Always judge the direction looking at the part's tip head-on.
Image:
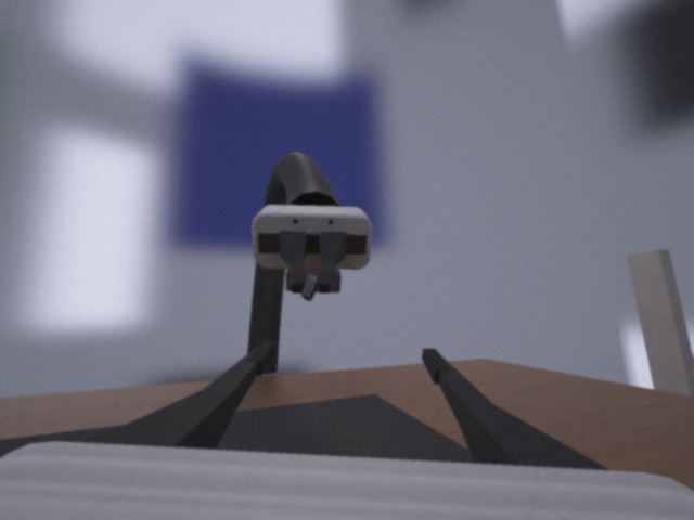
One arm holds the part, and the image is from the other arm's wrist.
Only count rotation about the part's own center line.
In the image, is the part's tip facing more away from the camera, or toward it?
toward
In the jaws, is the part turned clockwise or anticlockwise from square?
clockwise
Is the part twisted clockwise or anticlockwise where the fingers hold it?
clockwise
